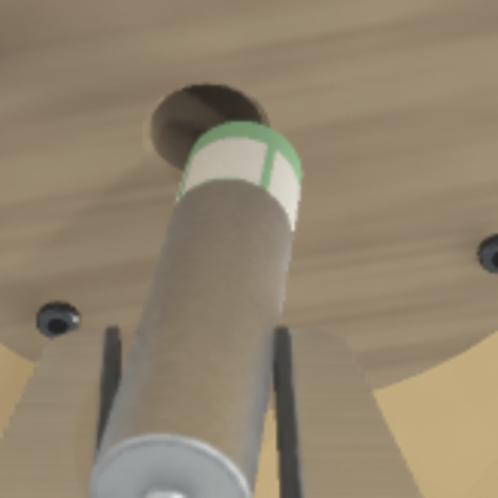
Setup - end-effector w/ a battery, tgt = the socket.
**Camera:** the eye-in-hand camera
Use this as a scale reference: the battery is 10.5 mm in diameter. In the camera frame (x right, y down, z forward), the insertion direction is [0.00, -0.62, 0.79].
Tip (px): (244, 170)
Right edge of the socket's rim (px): (263, 133)
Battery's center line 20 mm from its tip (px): (217, 292)
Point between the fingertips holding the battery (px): (197, 344)
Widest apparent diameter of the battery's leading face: 110 px
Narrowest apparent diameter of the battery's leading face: 95 px
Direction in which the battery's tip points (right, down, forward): [0.14, -0.47, 0.87]
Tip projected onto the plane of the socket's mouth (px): (242, 116)
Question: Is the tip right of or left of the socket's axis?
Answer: Right
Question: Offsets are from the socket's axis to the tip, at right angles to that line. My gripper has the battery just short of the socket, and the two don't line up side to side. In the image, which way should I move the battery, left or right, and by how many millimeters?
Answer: Left, 3.5 mm
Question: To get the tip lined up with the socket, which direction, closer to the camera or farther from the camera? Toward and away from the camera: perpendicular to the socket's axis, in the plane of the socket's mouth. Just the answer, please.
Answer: Farther
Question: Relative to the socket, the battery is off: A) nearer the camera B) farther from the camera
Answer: A
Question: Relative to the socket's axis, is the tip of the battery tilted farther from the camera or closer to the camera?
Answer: Farther
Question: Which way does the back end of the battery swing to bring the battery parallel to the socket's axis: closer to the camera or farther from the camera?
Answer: Farther
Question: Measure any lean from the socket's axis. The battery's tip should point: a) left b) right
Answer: a
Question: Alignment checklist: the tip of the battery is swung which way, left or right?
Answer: right
